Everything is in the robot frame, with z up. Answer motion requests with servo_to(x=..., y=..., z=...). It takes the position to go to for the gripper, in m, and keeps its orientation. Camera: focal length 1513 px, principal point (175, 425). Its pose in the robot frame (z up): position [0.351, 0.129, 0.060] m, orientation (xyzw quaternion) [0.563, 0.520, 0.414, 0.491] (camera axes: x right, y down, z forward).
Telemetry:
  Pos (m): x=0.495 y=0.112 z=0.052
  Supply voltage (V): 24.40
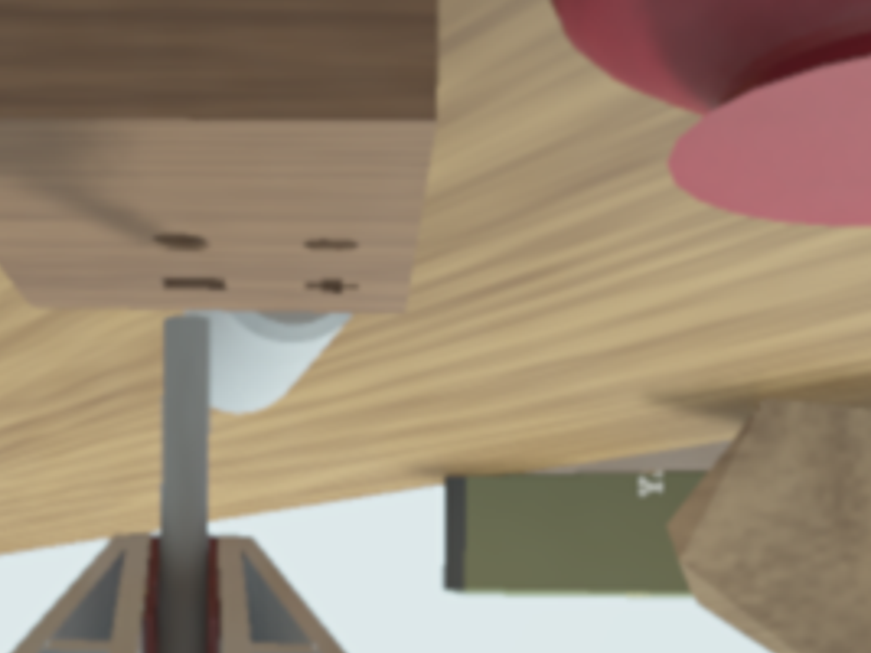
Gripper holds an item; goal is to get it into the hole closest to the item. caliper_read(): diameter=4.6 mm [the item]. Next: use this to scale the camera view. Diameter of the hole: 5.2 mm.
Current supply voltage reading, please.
24.40 V
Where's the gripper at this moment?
x=0.495 y=0.112 z=0.052
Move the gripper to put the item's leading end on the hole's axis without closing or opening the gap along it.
servo_to(x=0.491, y=0.111, z=0.052)
